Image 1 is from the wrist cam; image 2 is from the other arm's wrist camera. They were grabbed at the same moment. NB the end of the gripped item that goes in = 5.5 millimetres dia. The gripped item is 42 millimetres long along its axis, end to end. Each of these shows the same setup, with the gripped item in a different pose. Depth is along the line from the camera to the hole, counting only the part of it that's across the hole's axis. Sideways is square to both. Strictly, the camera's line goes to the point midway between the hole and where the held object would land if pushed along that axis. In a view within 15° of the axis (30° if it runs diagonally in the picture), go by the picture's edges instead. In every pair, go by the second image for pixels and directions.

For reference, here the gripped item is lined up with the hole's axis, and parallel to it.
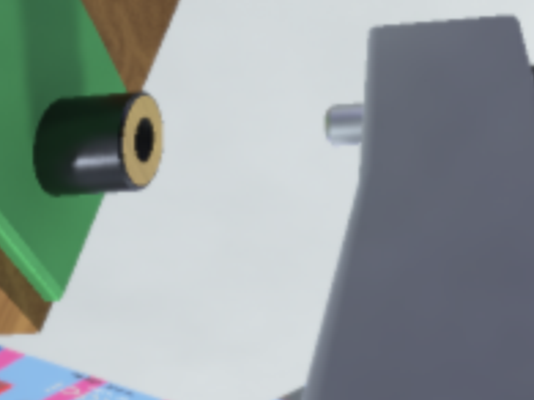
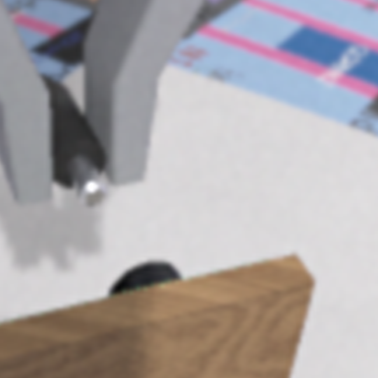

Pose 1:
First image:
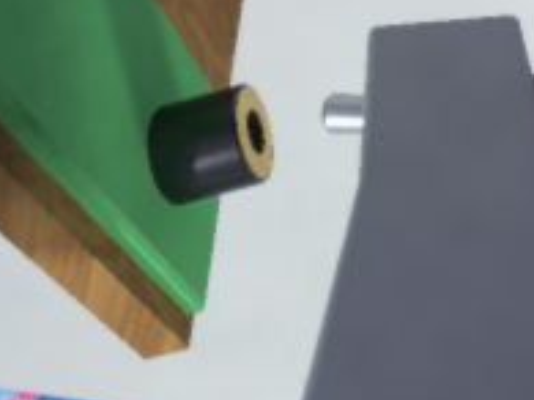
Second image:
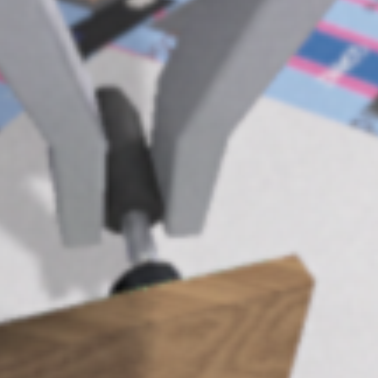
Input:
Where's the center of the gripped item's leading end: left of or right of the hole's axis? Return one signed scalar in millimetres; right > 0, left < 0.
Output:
2

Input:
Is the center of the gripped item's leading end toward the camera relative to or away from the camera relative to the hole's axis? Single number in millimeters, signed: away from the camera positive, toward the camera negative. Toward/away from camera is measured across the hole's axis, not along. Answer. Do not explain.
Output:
4

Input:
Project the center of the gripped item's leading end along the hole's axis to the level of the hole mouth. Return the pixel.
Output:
(162, 298)

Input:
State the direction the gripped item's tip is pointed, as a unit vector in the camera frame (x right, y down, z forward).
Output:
[0.18, 0.86, -0.47]

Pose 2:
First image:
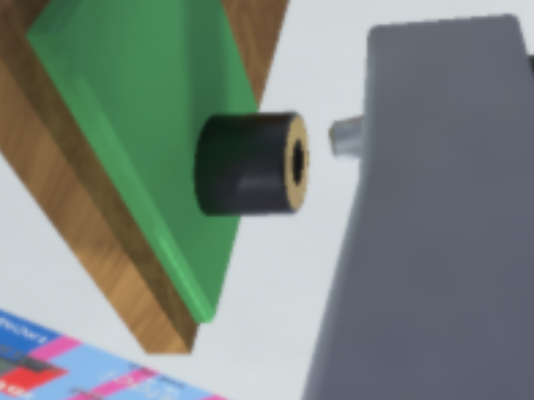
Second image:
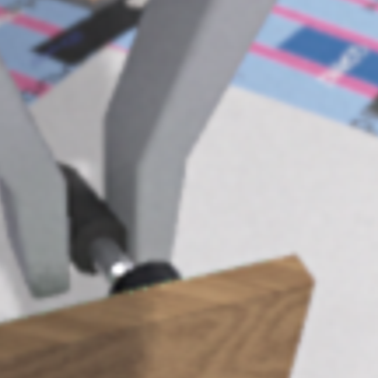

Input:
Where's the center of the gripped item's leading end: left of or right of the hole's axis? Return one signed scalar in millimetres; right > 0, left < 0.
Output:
-2

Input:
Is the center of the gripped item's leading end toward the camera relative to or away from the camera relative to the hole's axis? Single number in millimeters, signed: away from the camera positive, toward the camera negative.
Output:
1

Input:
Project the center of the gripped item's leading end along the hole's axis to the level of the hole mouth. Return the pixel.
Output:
(133, 298)

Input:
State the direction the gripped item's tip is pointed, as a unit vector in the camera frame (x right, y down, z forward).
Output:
[0.41, 0.56, -0.72]

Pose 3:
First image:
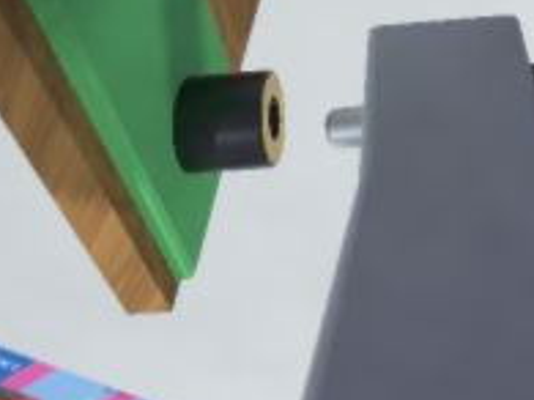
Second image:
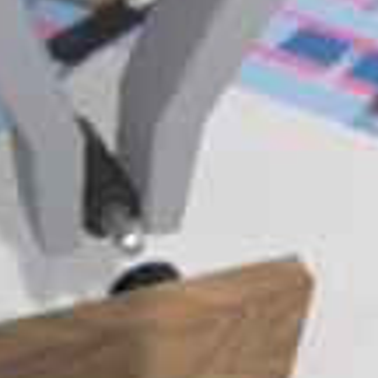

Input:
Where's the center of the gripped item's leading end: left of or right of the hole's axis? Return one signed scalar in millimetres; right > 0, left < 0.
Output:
2

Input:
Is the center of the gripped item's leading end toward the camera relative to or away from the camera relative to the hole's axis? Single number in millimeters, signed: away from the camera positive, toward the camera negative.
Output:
-1

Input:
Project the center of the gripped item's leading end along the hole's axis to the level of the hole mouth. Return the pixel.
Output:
(150, 280)

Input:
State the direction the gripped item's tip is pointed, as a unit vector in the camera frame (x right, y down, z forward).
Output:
[0.38, 0.69, -0.62]
